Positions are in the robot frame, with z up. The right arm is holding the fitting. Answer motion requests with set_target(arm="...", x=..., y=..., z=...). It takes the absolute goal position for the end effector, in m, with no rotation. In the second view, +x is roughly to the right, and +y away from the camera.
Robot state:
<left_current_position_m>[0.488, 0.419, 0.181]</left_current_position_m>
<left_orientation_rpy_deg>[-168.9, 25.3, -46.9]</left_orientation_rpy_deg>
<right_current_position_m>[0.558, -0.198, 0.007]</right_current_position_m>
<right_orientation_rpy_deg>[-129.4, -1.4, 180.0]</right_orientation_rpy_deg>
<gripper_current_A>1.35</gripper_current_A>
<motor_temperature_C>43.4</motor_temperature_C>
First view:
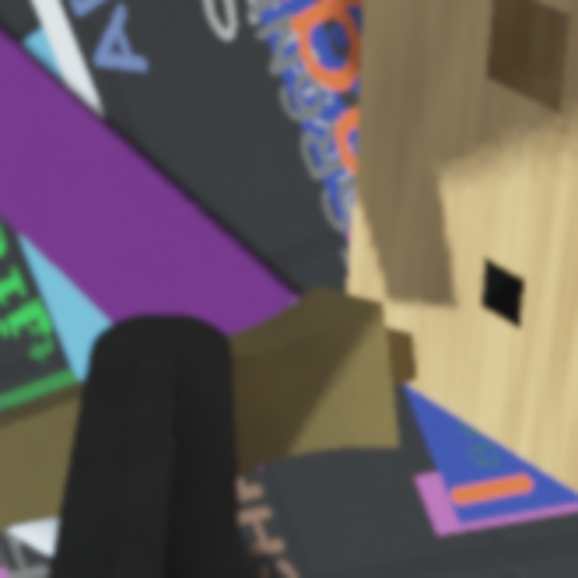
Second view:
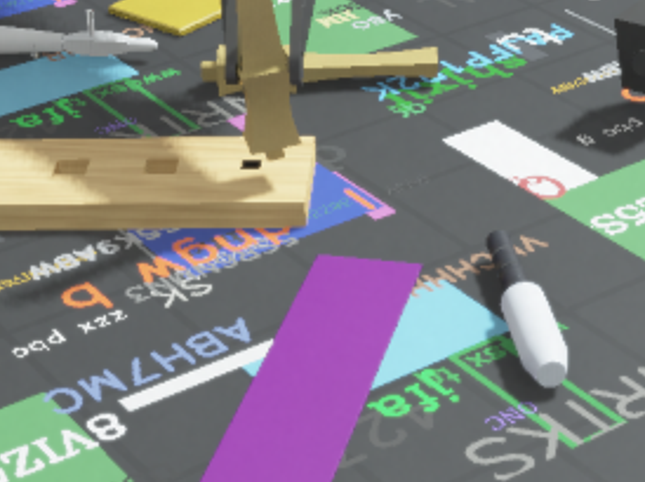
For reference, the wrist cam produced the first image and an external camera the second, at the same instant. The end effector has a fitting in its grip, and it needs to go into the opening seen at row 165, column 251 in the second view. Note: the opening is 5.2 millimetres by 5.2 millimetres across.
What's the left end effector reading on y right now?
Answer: 0.419 m

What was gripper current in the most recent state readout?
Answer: 1.35 A
